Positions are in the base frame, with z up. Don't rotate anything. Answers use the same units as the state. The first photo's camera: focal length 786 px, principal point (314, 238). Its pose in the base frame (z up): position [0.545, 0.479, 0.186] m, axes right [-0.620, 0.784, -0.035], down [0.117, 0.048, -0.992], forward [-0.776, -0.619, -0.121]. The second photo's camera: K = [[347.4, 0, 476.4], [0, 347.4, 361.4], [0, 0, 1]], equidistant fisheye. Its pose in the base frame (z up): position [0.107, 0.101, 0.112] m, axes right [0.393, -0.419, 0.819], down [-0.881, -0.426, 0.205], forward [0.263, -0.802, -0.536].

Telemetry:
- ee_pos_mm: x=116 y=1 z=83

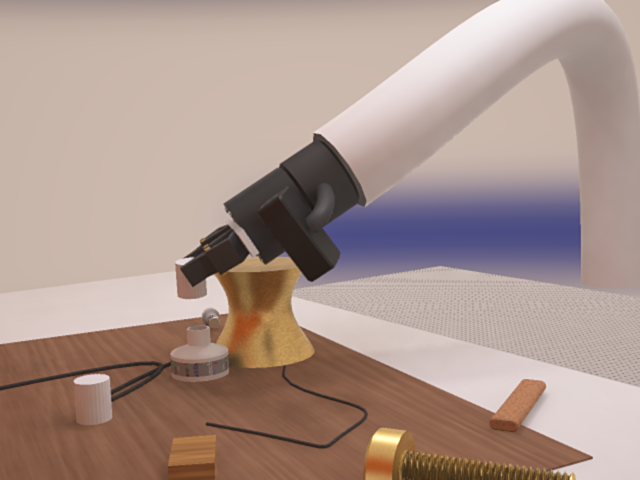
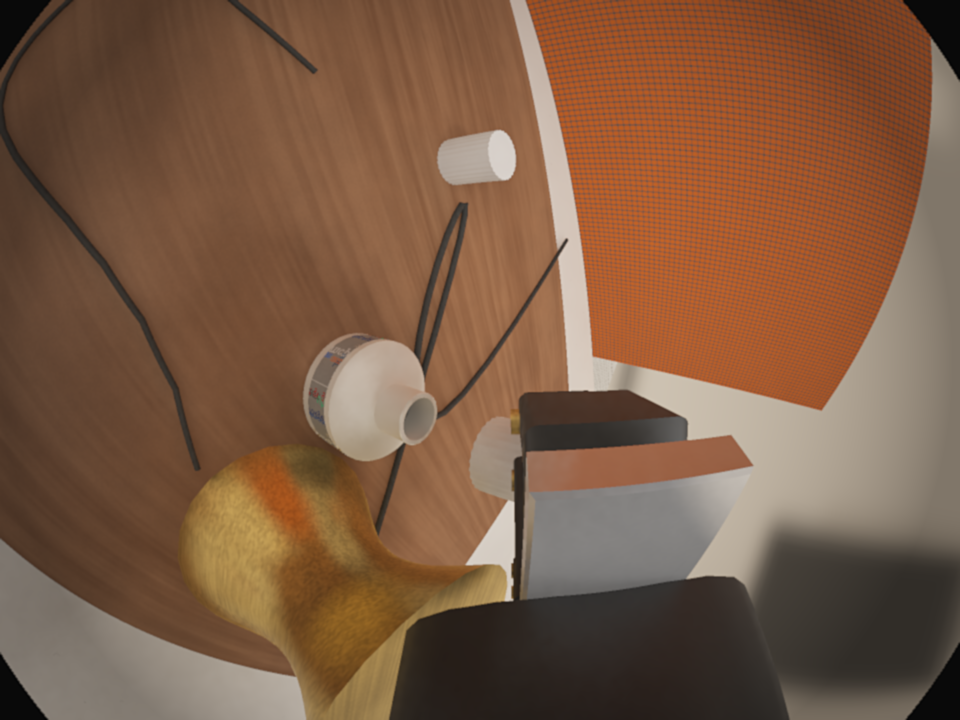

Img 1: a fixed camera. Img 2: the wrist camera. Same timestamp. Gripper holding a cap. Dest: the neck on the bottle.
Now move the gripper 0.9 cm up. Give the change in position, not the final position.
x=0 y=0 z=9
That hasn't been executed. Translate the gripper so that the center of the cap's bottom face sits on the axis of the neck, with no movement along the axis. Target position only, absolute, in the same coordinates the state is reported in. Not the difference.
x=117 y=7 z=83
